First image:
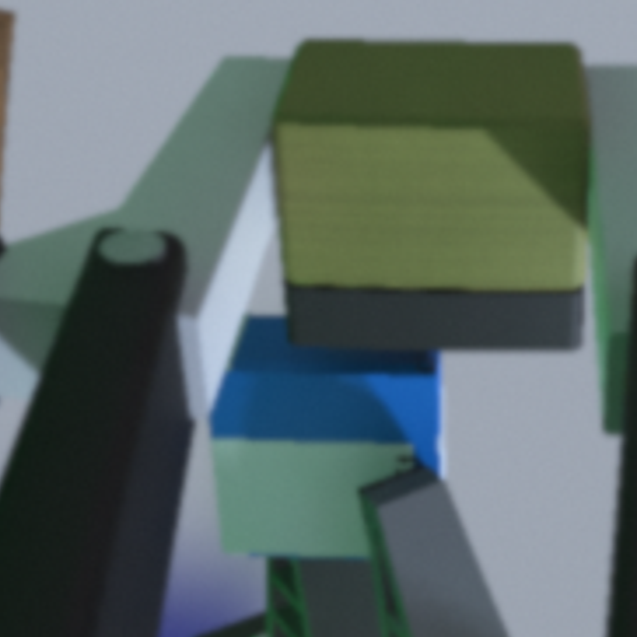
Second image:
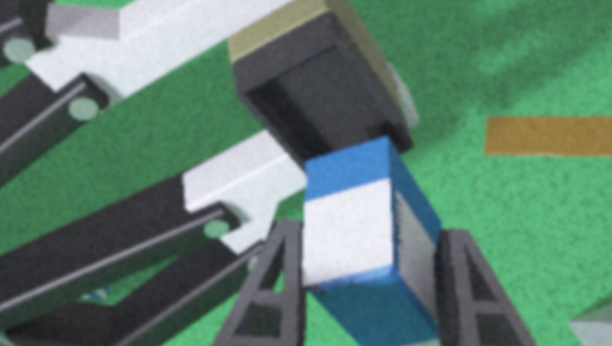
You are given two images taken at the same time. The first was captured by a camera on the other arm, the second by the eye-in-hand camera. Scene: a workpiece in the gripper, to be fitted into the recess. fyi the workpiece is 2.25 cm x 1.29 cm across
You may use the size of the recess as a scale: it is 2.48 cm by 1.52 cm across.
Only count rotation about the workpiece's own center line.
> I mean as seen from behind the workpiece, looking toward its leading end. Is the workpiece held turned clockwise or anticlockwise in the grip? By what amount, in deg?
Anticlockwise, 30°

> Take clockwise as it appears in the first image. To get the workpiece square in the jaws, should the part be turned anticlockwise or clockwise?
Anticlockwise

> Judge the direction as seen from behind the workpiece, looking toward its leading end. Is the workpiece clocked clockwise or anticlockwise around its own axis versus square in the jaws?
Anticlockwise

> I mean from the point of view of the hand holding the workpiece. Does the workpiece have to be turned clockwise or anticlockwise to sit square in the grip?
Clockwise
